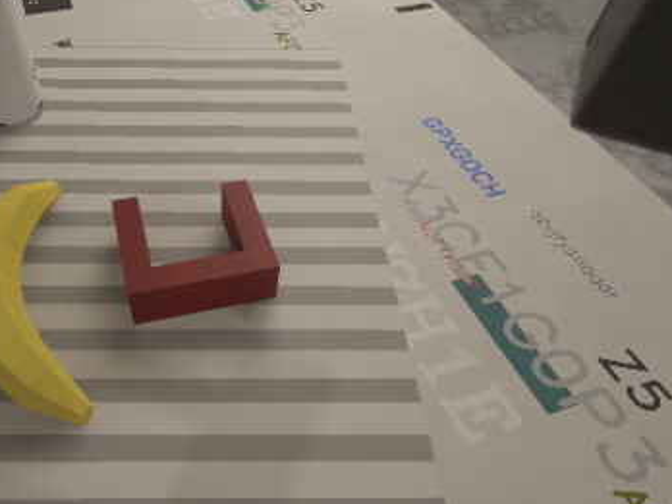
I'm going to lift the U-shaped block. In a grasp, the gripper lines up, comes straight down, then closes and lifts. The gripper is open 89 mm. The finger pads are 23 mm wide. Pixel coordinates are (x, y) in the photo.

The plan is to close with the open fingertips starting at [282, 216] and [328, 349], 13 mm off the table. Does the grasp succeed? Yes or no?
No
